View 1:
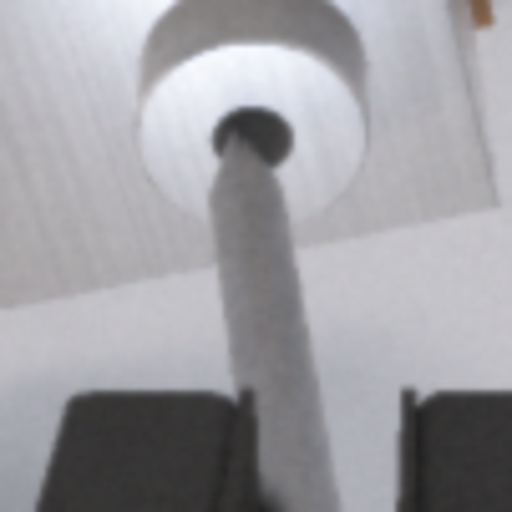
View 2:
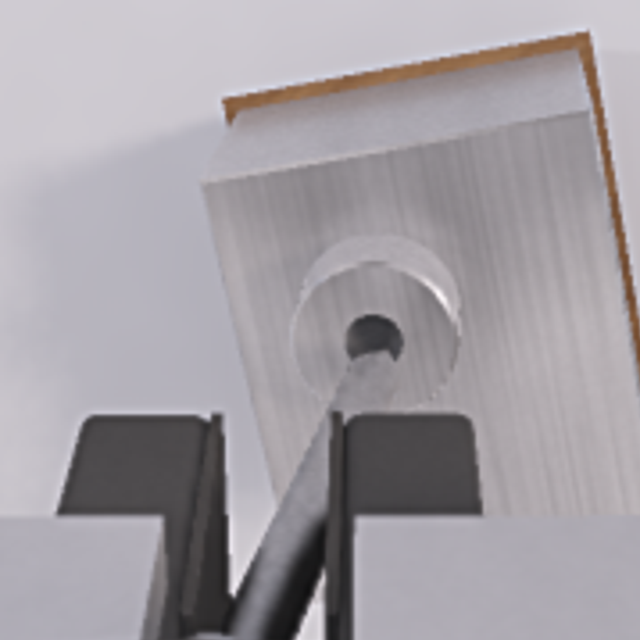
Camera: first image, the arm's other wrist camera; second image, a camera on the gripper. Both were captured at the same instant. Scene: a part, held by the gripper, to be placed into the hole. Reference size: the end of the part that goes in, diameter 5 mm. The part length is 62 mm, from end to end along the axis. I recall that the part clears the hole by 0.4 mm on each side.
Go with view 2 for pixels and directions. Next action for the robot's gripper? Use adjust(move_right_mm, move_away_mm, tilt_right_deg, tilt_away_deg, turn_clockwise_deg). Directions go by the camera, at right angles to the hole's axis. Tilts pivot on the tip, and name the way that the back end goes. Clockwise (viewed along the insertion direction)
adjust(-1.2, -0.6, 6, 0, 0)
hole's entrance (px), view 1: [252, 140]
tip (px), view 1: [235, 132]
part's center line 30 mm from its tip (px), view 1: [284, 435]
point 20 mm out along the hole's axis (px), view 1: [250, 326]
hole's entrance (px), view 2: [373, 342]
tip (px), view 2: [385, 350]
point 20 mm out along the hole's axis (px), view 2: [358, 432]
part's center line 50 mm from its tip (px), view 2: [263, 620]
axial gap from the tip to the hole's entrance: 0 mm
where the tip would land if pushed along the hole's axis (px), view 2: [385, 350]
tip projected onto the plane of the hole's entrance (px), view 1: [235, 131]
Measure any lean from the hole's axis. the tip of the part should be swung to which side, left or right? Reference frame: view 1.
right
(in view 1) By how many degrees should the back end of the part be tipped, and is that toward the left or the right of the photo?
6.0°, toward the left.
